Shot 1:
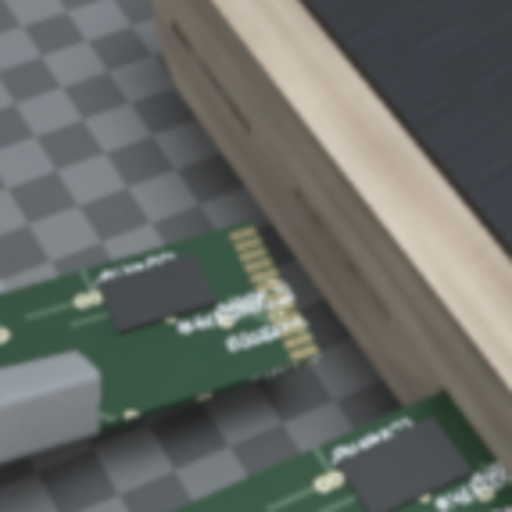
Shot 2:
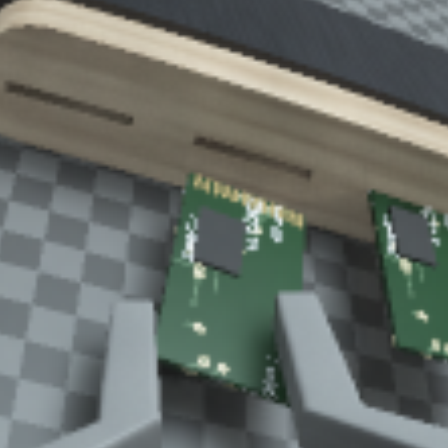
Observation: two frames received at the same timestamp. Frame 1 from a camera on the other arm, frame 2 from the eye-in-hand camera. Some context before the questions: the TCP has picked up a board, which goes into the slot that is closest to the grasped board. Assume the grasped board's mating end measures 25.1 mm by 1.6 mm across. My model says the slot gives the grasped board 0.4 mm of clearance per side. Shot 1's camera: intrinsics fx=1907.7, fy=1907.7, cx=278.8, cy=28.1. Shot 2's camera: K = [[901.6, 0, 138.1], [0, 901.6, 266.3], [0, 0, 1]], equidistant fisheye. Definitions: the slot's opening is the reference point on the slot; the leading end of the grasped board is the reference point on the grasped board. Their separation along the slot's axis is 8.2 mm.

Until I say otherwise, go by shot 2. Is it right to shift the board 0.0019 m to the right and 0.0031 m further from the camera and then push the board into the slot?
No. That move goes the wrong way. Tilt the board's back end 6 degrees to the right and 2 degrees further from the camera, pivoting on its tip. Shift the board 0.0019 m to the right and 0.0031 m nearer to the camera. Then push it straight in.
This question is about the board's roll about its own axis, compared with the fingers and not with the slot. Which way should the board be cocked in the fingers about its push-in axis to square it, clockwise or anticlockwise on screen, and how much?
anticlockwise, 21°
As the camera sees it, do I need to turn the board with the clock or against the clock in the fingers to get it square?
against
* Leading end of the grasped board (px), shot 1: x=285, y=288
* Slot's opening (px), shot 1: x=340, y=252
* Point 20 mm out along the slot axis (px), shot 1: x=210, y=305
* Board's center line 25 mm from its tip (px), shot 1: x=112, y=341
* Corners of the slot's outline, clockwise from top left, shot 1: x=294, y=184, x=390, y=313, x=388, y=325, x=294, y=196
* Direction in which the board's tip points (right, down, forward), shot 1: [0.92, -0.24, 0.29]
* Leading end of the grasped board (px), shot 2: x=246, y=196
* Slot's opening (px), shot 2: x=254, y=157
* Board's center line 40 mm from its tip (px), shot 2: x=227, y=347
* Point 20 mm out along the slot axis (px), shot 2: x=258, y=225
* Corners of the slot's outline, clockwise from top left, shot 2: x=196, y=135, x=314, y=171, x=309, y=179, x=192, y=144
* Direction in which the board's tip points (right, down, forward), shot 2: [0.17, -0.69, 0.70]
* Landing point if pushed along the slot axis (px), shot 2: x=245, y=169
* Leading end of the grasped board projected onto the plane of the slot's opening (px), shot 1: x=337, y=267
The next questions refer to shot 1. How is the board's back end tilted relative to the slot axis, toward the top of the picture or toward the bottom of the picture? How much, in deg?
Up, 5 degrees
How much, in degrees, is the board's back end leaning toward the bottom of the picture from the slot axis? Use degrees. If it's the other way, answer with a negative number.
-5
